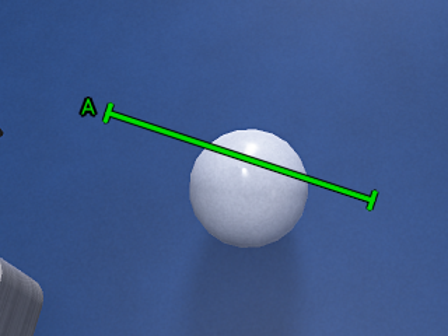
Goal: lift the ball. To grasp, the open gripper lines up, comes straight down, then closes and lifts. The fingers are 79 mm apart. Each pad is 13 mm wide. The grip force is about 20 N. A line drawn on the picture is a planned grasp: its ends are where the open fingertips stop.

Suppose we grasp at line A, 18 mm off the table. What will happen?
It's held firmly, and lifts cleanly.
